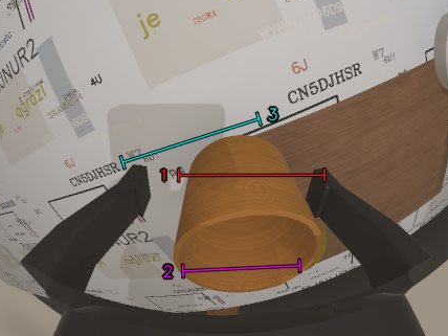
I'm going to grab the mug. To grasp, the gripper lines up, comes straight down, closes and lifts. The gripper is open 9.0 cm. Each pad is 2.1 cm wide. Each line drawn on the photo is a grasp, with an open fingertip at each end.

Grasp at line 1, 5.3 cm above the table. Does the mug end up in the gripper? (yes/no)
no
